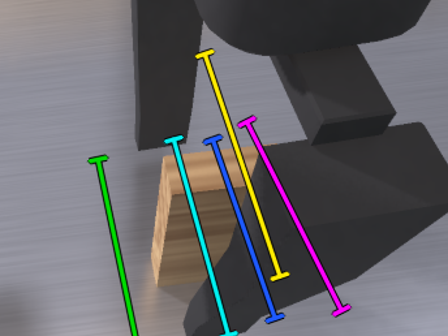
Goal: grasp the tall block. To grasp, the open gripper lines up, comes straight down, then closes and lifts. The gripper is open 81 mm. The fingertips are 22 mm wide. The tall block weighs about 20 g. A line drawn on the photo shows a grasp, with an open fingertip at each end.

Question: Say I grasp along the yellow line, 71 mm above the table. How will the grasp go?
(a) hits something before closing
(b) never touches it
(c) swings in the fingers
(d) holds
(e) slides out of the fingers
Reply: b
